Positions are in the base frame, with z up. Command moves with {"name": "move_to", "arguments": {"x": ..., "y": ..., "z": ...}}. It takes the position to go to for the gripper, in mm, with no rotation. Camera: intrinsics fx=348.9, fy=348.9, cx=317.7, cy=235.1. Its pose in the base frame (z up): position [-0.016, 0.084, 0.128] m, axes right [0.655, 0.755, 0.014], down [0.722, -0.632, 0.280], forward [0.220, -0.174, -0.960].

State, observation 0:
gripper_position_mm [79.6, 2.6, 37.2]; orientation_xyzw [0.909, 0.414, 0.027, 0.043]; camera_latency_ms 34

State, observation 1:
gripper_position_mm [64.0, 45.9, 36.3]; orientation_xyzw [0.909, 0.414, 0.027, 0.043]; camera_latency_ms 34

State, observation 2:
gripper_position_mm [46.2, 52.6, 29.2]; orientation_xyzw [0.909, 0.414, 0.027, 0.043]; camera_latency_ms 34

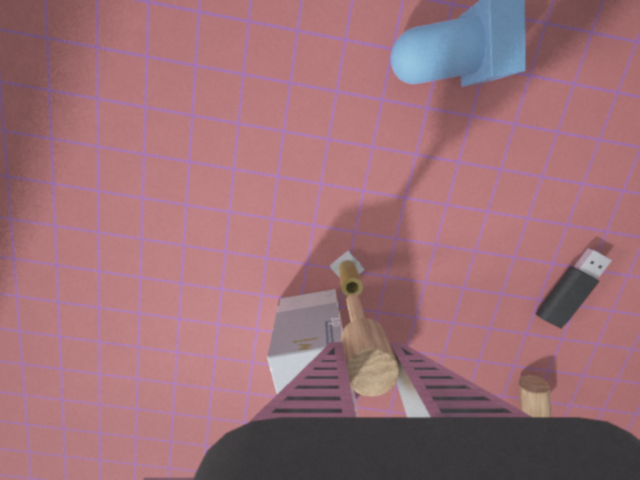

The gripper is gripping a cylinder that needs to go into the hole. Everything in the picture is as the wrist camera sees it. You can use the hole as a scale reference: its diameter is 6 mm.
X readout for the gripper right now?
46.2

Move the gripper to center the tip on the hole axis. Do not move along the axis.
{"name": "move_to", "arguments": {"x": 44.1, "y": 54.8, "z": 29.2}}

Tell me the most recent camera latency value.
34 ms

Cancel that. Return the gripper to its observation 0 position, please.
{"name": "move_to", "arguments": {"x": 79.6, "y": 2.6, "z": 37.2}}
